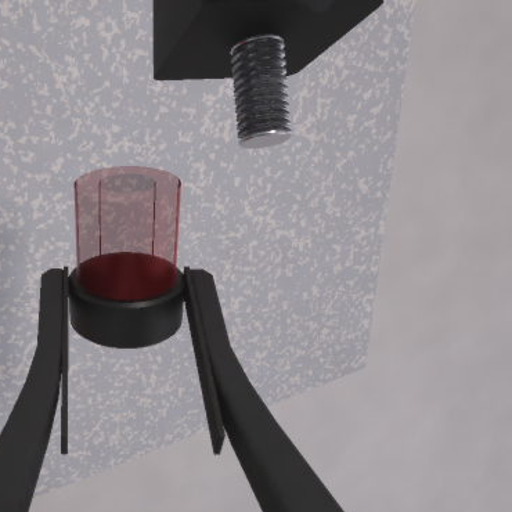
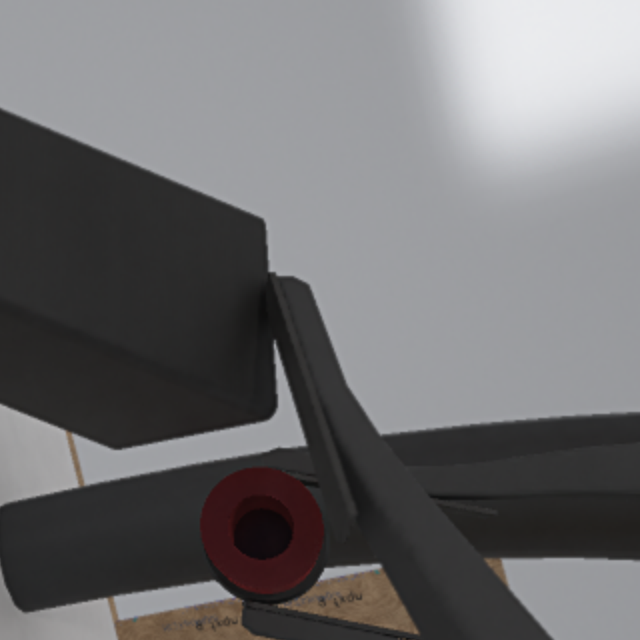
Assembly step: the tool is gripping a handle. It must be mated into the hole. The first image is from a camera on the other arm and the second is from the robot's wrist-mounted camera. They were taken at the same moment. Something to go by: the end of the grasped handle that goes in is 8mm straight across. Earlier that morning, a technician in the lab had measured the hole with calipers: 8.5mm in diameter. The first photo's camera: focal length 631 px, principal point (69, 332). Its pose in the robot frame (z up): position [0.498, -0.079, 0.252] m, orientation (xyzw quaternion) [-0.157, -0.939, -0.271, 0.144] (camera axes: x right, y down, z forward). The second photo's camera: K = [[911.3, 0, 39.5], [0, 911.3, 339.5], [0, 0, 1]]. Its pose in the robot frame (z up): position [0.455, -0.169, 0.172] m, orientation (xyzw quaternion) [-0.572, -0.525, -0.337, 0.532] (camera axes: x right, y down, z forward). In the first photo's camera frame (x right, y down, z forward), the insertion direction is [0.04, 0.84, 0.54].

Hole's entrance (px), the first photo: (127, 183)
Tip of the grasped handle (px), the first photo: (264, 141)
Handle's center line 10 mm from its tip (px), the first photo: (259, 75)
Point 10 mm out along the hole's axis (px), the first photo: (128, 114)
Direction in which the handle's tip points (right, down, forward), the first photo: [0.09, 1.00, 0.01]
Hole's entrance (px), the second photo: (260, 526)
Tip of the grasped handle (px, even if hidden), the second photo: (249, 364)
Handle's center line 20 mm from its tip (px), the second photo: (155, 325)
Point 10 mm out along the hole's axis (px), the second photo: (258, 517)
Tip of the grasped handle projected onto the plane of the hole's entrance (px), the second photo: (250, 372)
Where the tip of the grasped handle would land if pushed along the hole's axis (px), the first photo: (261, 169)
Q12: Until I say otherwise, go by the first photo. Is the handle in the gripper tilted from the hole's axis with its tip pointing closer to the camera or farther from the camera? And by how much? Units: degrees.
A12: 30.7 degrees closer
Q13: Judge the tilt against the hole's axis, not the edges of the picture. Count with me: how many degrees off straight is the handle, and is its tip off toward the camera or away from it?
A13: 30.7 degrees, toward the camera.
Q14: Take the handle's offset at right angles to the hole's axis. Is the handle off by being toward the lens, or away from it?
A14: Away from the lens, 7.7 mm.
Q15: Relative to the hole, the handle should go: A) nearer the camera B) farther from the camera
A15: A
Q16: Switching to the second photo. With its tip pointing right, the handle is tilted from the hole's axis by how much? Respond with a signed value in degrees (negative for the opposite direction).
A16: 31.7
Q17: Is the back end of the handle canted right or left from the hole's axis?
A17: Left
